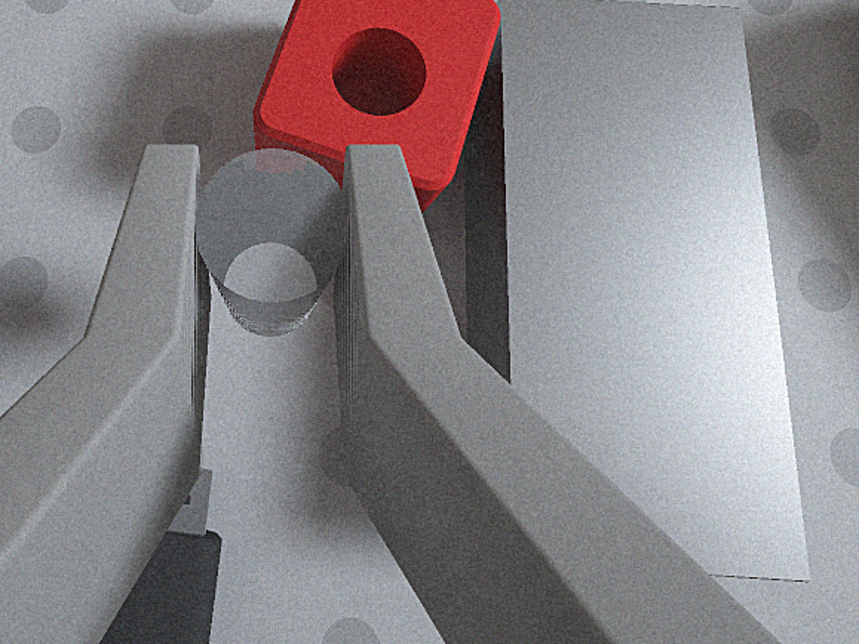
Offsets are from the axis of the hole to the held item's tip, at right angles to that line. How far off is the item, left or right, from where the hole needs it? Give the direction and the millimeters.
15.9 mm left
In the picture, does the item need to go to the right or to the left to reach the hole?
It needs to go to the right.
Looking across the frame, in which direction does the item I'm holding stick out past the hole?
To the left.
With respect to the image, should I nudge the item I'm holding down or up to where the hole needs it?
up
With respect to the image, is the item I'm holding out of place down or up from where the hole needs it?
down
